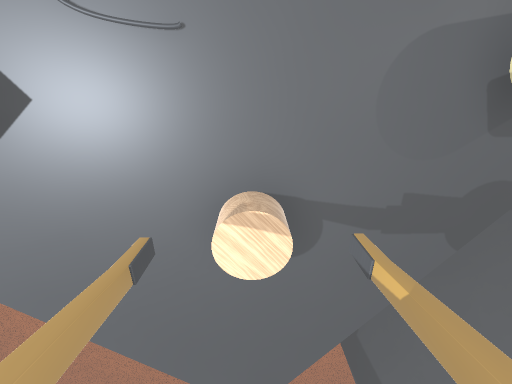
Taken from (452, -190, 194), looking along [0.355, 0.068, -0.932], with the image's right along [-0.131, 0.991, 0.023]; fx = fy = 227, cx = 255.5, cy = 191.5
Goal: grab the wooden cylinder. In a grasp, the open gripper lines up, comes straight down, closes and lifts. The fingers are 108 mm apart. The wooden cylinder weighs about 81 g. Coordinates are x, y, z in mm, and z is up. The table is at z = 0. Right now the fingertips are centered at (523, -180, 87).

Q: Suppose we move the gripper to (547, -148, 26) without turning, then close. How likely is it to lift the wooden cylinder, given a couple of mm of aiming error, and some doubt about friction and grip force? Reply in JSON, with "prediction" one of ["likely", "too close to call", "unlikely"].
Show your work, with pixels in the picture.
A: Open fingertips: (221, 231) and (347, 228)
Their height above the table: 26 mm
Way in: a finger hits the wooden cylinder at (219, 246).
Answer: {"prediction": "unlikely"}

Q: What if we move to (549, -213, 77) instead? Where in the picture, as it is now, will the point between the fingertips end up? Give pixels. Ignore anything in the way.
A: (195, 264)

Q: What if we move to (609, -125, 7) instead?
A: (294, 274)

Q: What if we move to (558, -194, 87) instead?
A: (222, 290)

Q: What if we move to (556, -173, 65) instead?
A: (255, 266)

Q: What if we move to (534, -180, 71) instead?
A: (250, 243)

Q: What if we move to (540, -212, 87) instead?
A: (193, 263)

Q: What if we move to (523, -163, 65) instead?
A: (278, 227)

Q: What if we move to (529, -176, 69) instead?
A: (256, 235)
